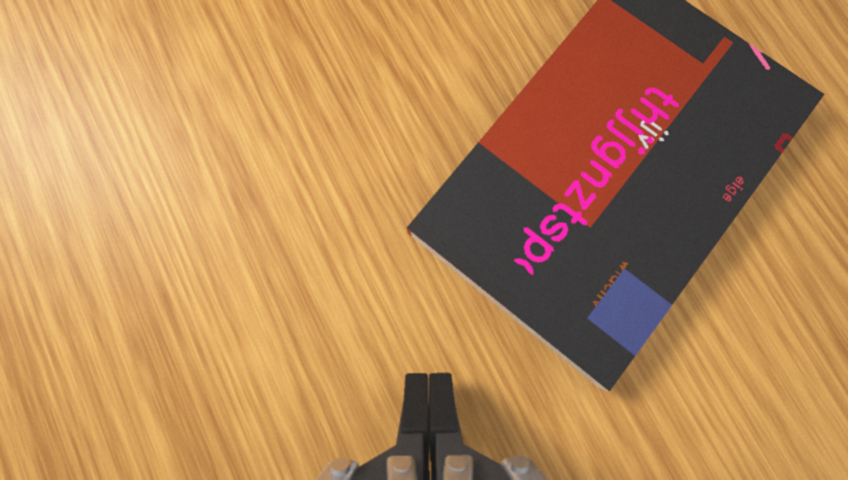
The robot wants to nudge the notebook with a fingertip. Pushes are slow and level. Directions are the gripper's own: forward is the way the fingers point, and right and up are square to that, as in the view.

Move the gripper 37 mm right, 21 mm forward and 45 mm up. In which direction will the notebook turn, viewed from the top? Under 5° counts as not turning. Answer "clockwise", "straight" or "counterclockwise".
straight

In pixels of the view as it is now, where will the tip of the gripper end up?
(529, 253)
